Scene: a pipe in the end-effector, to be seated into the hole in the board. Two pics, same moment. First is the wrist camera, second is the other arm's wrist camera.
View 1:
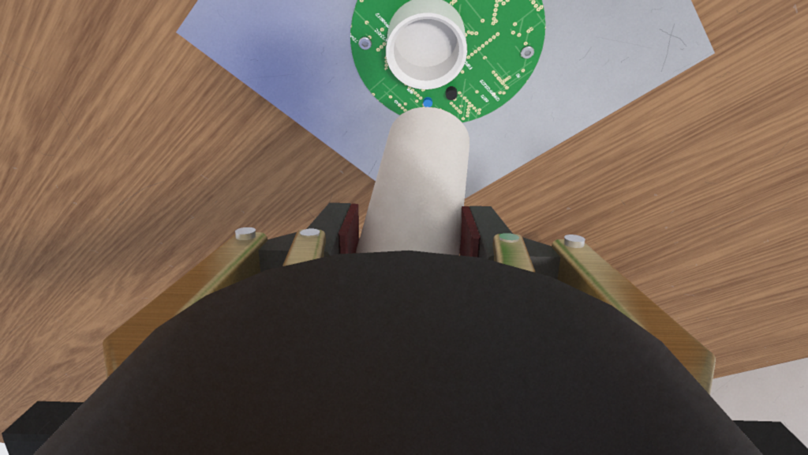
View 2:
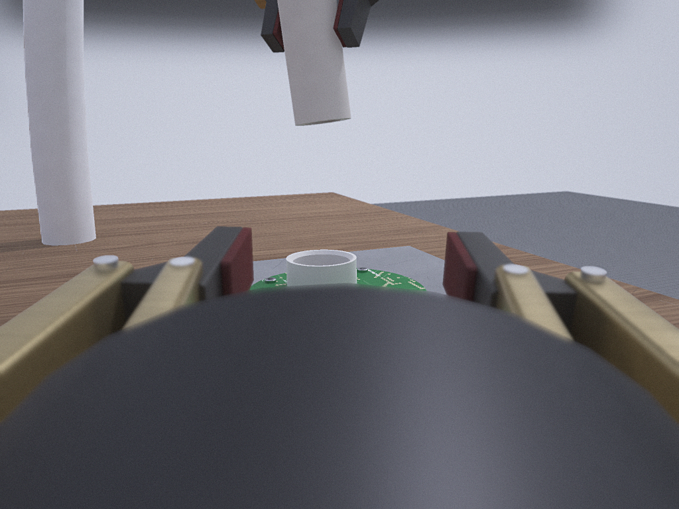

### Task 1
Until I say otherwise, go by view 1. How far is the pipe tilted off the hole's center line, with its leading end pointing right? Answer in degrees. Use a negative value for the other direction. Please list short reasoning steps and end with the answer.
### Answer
Leading end at (428, 141)
30 mm back along its center line: (417, 200)
If it were straight, that would be at (429, 201)
The difference has a component of 11.8 px left
At about 3.08 px/mm, that's 11.8 / 3.08 = 3.8 mm
Its back end leans asin(3.8 / 30) = 7° that way, so its leading end points right
Answer: +7
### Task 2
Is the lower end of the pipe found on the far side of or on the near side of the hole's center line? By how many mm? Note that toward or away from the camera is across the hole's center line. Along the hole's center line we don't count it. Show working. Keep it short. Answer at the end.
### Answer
View 1: leading end at (428, 141), hole at (426, 53)
View 2: leading end at (323, 122), hole at (321, 257)
Let g be the gap along the axis, d the offset away from view 1's camera, and s the offset to the right in view 1
s ≈ 0.5 mm
In view 1 it looks 30.2 mm out along the axis: 0.48 g + 0.88 d = 30.2
In view 2 it looks 71.4 mm out along the axis: 0.97 g - 0.22 d - 0.09 s = 71.4
Solving: g = 72.5 mm, d = -5.2 mm
Answer: near side, 5.2 mm
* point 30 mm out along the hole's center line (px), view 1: (426, 89)
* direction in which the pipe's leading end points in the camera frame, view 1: [0.15, -0.76, 0.64]
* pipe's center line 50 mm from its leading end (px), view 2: (309, 21)
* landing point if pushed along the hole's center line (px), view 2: (325, 255)
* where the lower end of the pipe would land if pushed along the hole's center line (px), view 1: (427, 43)
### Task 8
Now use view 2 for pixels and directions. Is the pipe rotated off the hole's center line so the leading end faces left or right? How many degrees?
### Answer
right, 7°
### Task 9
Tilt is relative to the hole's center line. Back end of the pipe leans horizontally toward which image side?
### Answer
Left
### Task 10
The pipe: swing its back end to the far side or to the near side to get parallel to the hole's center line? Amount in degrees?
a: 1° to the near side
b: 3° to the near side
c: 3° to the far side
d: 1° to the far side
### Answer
b
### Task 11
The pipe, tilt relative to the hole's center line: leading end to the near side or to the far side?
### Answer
near side
